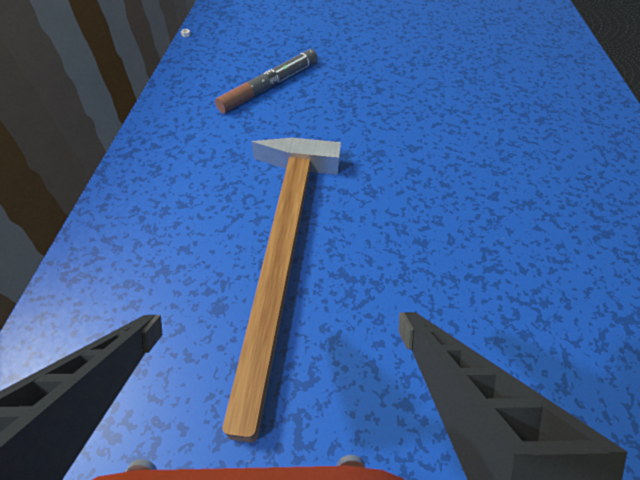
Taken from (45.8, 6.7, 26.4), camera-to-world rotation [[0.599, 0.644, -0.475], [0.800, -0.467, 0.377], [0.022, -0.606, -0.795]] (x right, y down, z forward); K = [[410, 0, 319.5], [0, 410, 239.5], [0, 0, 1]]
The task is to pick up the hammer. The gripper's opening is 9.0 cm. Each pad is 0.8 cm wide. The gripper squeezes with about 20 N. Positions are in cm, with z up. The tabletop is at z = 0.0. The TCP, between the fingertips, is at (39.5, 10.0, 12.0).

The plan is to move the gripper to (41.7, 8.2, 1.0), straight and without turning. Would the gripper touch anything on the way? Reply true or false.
false

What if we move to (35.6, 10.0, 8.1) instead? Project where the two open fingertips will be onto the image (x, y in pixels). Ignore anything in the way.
(151, 300) and (331, 298)

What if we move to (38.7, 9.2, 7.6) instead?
(166, 360) and (358, 358)

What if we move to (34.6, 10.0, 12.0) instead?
(115, 240) and (321, 239)

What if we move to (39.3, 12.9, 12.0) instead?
(227, 282) and (446, 280)

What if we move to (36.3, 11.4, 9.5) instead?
(177, 282) and (365, 280)

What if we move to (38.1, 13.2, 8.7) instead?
(232, 296) and (414, 294)

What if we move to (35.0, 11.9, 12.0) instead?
(160, 226) and (360, 225)

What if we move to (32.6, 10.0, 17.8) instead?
(30, 101) and (291, 102)
